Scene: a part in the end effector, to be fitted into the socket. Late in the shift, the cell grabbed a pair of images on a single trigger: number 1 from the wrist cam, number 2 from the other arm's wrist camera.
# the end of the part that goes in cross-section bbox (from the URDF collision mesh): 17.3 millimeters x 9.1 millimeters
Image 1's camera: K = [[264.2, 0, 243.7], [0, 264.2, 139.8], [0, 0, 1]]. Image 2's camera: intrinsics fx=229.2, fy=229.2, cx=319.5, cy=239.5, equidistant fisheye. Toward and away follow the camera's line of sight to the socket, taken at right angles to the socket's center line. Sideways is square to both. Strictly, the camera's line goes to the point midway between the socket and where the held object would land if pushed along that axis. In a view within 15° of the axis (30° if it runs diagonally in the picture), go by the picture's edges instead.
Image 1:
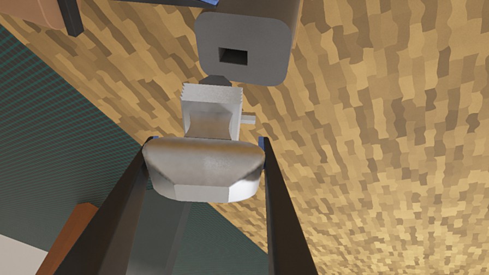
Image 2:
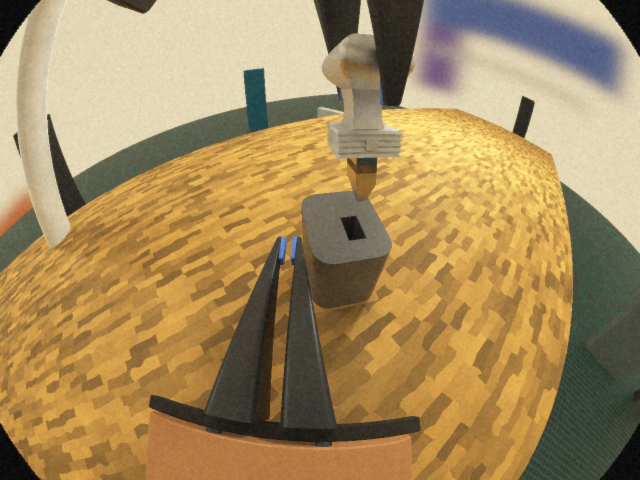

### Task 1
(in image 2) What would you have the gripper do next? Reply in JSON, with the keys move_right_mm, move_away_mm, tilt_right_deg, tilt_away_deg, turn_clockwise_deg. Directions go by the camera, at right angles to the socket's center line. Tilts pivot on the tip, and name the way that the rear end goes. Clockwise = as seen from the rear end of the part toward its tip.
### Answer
{"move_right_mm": -0.7, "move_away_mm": 3.2, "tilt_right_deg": 7, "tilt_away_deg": -11, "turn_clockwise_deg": -5}

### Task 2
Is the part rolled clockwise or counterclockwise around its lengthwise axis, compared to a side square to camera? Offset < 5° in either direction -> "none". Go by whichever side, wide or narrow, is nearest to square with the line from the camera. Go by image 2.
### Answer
Counterclockwise

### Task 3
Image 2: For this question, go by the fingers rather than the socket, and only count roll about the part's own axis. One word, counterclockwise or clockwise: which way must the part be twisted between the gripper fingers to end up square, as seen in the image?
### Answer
counterclockwise
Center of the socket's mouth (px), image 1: (232, 56)
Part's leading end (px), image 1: (216, 78)
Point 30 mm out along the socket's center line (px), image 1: (219, 86)
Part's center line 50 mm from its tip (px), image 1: (208, 146)
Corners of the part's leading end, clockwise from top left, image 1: (210, 74), (223, 75), (223, 81), (210, 80)
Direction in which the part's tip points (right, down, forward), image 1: [0.01, -0.75, 0.66]
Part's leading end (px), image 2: (359, 197)
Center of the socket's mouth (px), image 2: (352, 227)
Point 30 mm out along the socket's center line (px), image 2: (360, 183)
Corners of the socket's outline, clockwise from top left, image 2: (340, 217), (356, 216), (365, 237), (349, 240)
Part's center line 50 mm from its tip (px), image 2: (361, 92)
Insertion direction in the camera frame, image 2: [-0.03, 0.66, 0.75]
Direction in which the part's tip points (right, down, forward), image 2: [0.04, 0.80, 0.60]
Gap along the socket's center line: 23.9 mm
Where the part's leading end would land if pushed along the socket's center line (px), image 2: (353, 231)
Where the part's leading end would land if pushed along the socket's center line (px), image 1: (227, 54)
